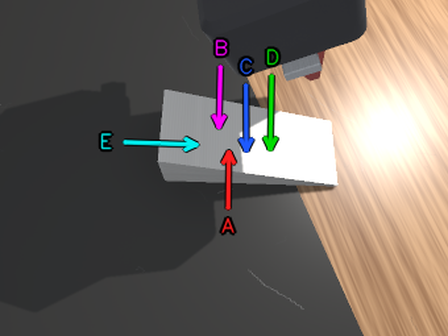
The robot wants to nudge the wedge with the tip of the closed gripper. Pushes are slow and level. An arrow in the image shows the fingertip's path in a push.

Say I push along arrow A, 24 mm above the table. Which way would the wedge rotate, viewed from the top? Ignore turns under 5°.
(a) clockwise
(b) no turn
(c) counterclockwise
b
